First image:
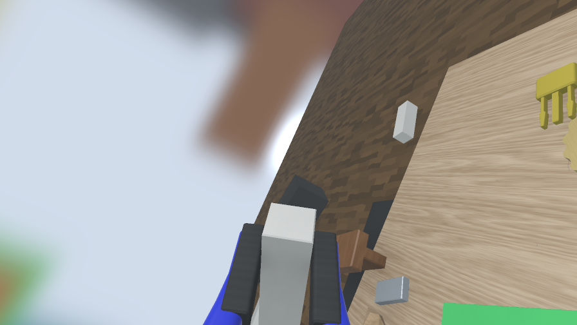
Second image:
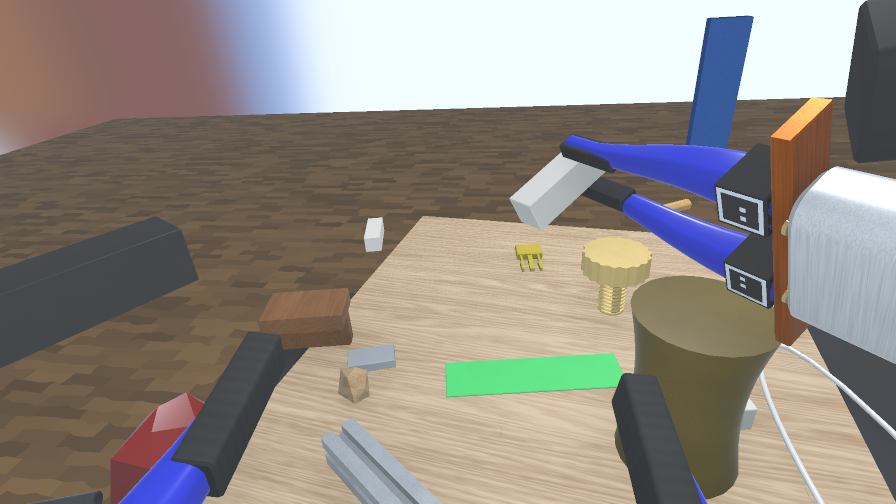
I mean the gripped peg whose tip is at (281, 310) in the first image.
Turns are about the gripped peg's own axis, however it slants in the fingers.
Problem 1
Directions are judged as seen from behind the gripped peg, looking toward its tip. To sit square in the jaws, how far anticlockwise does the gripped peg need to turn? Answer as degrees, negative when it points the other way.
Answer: 3
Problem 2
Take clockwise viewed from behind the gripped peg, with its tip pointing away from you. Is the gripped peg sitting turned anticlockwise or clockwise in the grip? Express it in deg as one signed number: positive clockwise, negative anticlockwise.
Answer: 3
